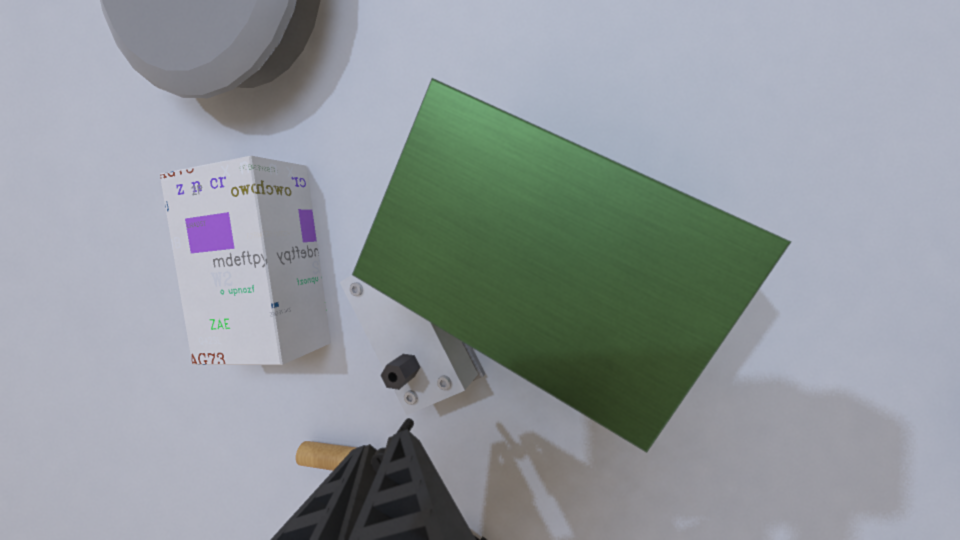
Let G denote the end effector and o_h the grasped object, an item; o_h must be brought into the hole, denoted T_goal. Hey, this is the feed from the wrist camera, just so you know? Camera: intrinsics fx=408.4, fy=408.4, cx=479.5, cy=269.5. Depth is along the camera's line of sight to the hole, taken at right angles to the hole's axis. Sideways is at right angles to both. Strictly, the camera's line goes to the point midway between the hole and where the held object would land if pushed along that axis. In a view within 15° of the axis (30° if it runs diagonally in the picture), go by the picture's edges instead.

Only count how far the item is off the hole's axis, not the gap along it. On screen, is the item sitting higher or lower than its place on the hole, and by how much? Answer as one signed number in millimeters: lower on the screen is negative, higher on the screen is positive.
-13.9 mm

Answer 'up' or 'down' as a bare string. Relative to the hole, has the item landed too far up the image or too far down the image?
down

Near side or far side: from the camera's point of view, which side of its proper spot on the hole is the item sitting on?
Near side
